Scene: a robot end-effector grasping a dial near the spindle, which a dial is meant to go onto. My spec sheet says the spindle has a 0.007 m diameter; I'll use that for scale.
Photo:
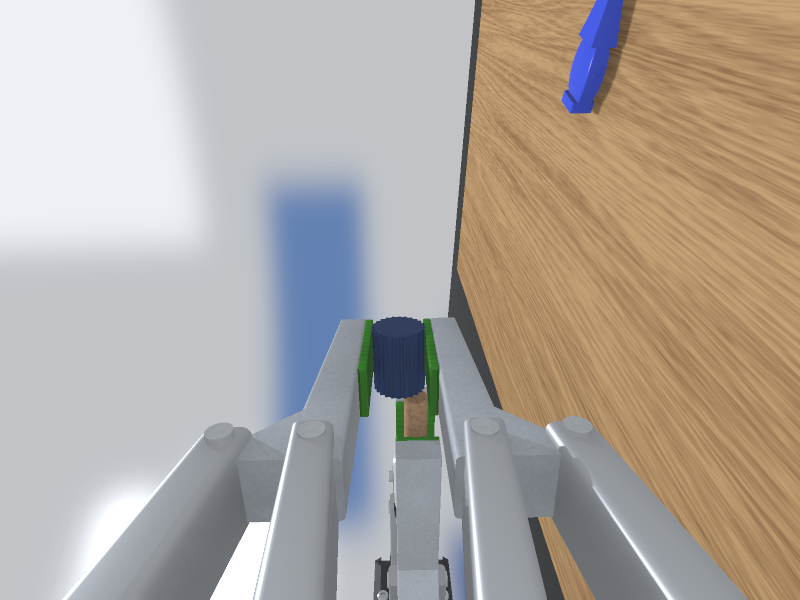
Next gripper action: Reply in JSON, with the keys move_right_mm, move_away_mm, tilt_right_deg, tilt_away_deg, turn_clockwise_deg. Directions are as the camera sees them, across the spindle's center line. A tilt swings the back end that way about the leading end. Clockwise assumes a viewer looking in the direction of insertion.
{"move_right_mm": 4.7, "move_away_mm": -0.9, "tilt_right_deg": 1, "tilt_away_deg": -13, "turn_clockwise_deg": 0}
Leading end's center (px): (399, 385)
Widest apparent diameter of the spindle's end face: 21 px
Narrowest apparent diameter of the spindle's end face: 15 px
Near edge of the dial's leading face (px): (399, 398)
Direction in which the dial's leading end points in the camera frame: [0.02, 0.94, 0.34]
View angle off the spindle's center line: 45 degrees
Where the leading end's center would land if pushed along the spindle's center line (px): (399, 394)
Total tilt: 13 degrees
